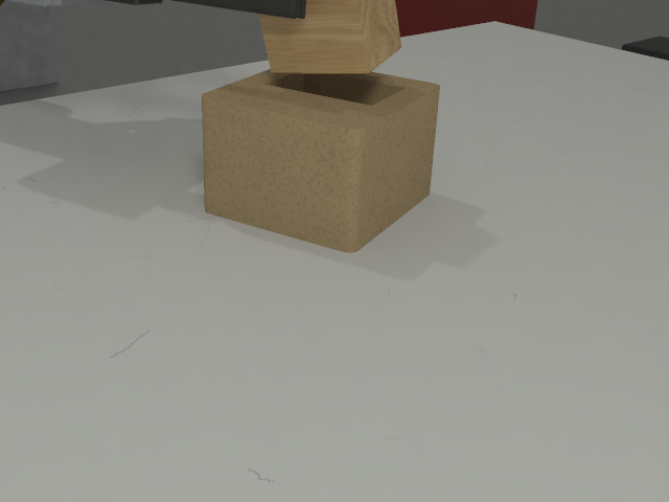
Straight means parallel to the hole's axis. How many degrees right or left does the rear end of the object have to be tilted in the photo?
12° right.
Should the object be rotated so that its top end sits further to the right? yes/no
yes
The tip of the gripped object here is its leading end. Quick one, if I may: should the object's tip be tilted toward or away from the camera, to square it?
Toward
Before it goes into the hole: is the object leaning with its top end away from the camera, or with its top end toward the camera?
toward
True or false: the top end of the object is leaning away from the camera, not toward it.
False
